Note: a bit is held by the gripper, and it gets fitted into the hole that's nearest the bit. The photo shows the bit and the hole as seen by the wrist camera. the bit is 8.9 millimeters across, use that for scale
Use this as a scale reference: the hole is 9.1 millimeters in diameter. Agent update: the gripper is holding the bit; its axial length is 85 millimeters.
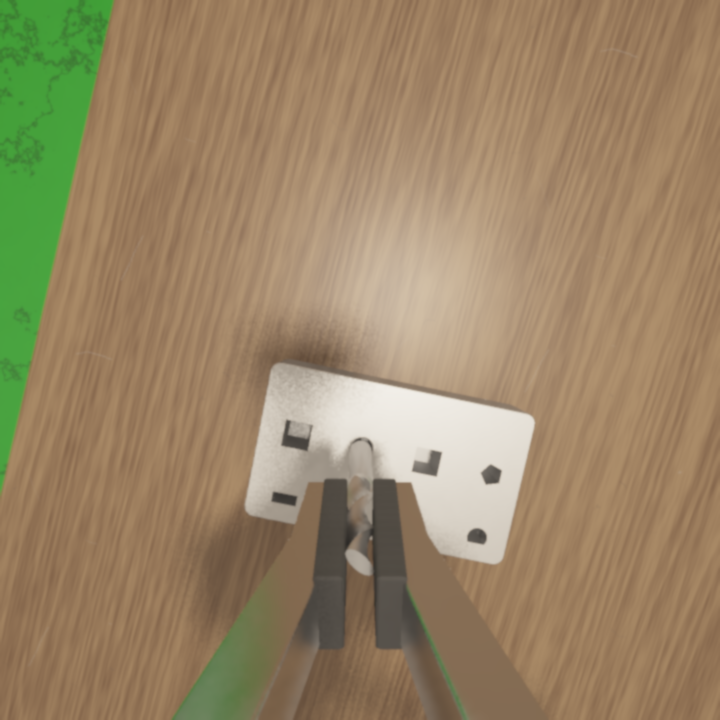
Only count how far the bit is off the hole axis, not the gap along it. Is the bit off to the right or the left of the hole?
It's off to the left.
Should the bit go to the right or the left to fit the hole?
It should go to the right.
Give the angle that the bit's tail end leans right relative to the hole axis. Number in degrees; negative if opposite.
0
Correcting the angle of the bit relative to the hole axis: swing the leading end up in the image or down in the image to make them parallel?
down
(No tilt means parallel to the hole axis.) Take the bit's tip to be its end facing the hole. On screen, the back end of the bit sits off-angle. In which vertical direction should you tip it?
Up
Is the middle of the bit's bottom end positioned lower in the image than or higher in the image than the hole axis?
higher
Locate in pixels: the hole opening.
(362, 448)
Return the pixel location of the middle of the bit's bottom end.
(360, 450)
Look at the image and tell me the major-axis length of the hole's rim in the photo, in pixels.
21 px
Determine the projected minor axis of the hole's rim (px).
21 px
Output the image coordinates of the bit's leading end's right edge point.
(369, 450)
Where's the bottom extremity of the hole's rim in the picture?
(362, 458)
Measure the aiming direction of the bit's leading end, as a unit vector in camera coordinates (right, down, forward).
[0.00, -0.14, 0.99]
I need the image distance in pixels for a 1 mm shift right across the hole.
2.3
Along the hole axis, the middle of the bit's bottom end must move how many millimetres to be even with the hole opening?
Can't tell exactly when looking along the axis: probably 0 to 11 mm. A look from the side would help.
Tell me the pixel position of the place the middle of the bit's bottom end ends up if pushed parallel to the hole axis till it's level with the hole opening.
(360, 445)
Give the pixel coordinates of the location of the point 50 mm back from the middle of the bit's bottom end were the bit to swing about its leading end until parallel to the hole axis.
(360, 491)
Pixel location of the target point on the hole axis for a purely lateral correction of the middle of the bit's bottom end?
(362, 453)
